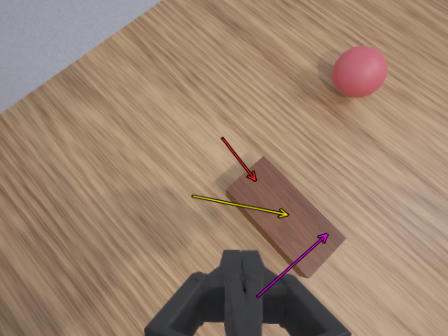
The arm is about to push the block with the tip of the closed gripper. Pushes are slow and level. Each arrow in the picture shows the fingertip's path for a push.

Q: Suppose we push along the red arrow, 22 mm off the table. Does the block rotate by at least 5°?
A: No.
